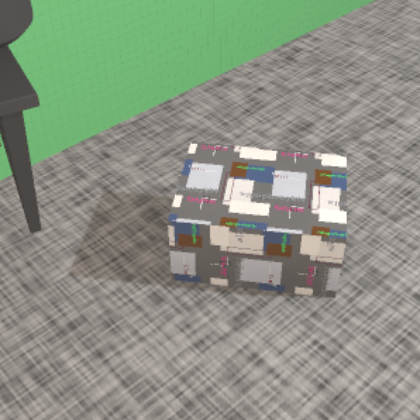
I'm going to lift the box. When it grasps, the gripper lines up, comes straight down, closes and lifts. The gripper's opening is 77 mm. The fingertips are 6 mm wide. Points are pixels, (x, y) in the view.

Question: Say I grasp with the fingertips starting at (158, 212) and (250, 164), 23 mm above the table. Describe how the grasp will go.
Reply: It slips out as the fingers close.
